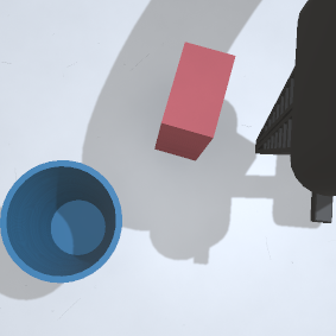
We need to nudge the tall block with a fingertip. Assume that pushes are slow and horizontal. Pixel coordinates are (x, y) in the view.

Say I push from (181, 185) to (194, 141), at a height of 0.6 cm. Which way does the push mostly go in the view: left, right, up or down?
up

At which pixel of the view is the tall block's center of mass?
(190, 107)

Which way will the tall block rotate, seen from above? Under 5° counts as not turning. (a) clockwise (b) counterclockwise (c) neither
b
